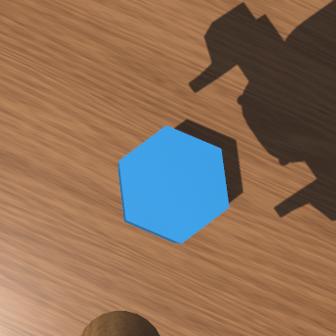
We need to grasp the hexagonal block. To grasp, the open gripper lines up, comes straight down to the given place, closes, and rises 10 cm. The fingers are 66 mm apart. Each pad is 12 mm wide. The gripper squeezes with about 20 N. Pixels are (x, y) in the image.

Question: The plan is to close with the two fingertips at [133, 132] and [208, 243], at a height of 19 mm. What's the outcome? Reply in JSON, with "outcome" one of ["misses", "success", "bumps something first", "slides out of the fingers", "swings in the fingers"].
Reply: {"outcome": "success"}
